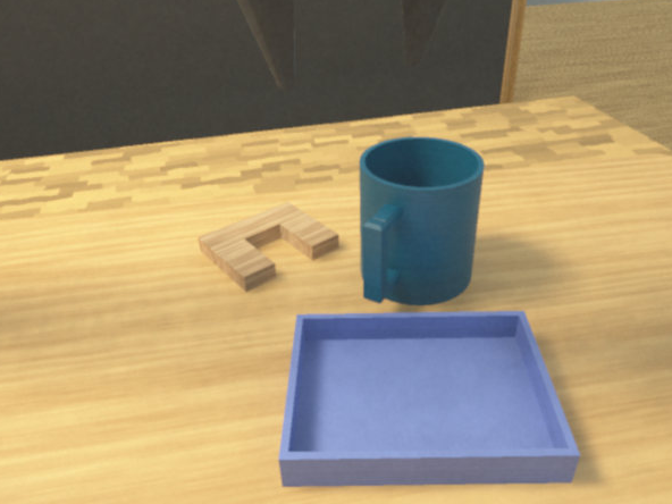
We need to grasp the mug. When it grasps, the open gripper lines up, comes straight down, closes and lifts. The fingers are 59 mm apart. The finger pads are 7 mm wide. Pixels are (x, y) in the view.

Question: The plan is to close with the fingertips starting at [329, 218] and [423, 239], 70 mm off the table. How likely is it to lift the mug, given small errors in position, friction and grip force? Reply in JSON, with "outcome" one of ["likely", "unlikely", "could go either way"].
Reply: {"outcome": "could go either way"}
